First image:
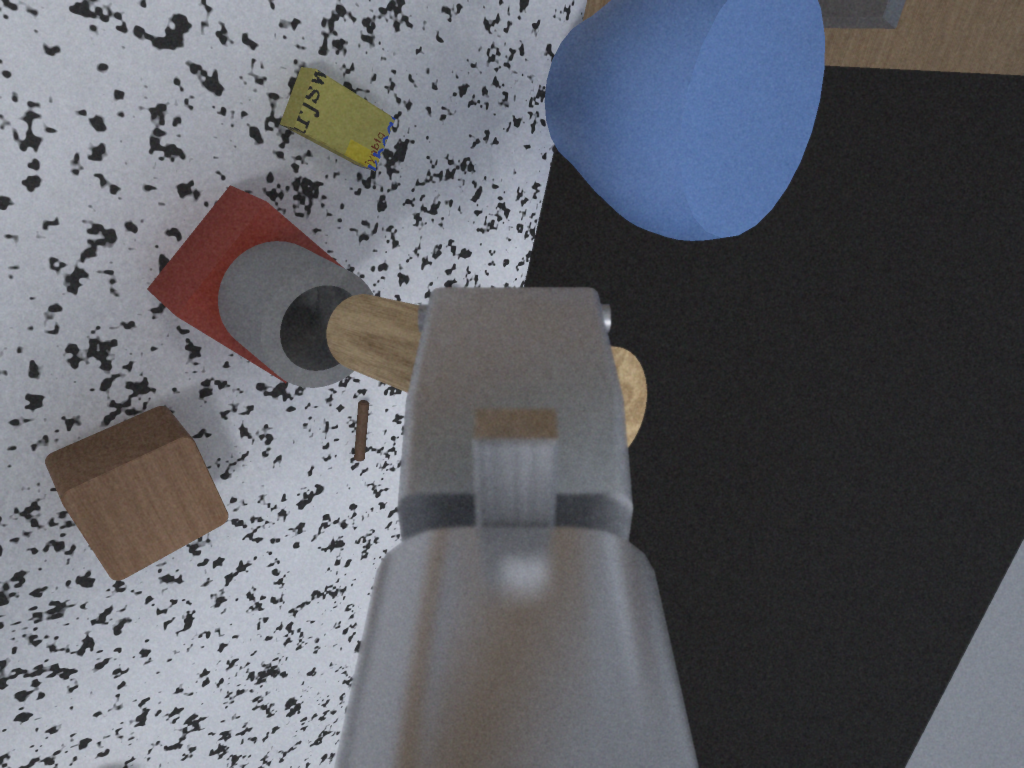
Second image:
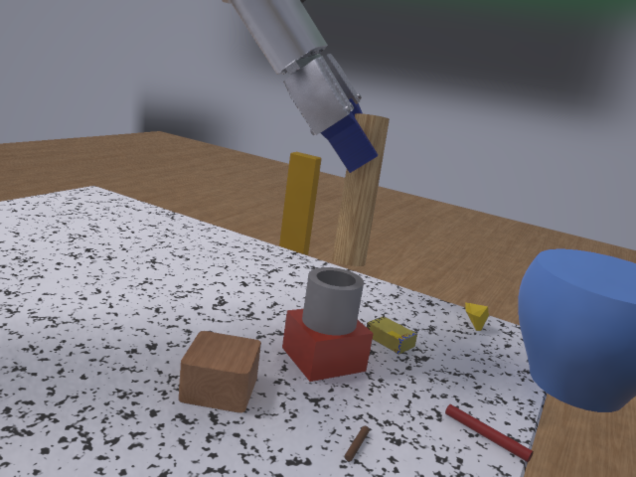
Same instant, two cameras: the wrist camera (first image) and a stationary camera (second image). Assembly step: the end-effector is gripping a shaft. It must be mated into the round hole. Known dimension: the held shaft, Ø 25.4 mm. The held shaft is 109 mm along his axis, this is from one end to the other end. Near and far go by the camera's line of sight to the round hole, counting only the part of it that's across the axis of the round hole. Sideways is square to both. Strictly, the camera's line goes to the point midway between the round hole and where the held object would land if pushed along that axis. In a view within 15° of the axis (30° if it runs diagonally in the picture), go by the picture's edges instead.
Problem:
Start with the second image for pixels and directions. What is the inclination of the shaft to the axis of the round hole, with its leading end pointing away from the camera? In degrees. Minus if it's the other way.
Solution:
-11.1

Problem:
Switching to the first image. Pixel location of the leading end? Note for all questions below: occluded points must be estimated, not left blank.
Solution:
(363, 332)

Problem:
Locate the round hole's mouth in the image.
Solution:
(323, 328)

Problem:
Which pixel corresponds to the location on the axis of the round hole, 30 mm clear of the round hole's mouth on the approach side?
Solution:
(368, 359)

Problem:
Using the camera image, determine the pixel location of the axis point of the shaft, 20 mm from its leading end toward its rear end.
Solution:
(392, 341)

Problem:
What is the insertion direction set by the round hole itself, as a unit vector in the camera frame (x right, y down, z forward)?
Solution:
[-0.66, -0.37, 0.66]

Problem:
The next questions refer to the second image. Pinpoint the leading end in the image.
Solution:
(348, 262)

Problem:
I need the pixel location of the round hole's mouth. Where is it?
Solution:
(336, 278)

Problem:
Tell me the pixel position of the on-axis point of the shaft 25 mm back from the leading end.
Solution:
(353, 230)

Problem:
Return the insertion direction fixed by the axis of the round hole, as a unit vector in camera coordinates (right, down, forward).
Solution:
[-0.13, 0.94, 0.32]

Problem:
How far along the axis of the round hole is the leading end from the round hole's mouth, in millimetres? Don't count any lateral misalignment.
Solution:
14.2 mm

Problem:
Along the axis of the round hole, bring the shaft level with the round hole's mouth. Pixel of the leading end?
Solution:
(345, 279)

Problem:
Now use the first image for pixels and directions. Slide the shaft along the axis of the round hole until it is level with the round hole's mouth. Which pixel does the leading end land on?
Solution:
(342, 319)
